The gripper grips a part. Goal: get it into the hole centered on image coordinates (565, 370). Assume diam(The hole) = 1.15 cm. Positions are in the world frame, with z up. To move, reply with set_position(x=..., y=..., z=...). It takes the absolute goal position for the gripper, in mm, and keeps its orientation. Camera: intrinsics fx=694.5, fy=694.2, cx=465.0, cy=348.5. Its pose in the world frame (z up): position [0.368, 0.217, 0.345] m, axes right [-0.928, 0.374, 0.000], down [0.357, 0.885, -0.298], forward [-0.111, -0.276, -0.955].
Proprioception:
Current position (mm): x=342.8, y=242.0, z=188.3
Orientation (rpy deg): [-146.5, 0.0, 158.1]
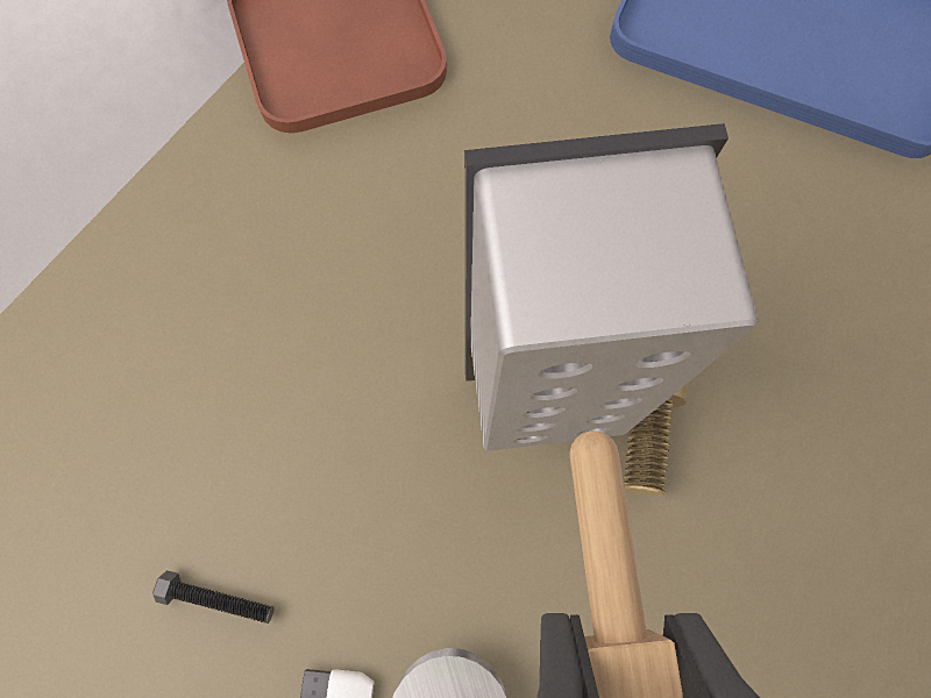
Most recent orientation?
[-146.5, 0.0, 158.1]
